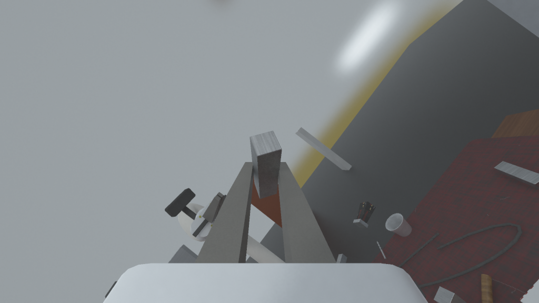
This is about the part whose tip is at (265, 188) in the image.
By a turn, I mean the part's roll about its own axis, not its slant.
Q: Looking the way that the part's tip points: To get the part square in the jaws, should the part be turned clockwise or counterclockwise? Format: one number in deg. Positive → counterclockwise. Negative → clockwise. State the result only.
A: -19

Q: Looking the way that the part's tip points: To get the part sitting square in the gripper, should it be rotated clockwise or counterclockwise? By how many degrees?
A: 19° clockwise

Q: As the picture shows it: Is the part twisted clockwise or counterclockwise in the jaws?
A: counterclockwise
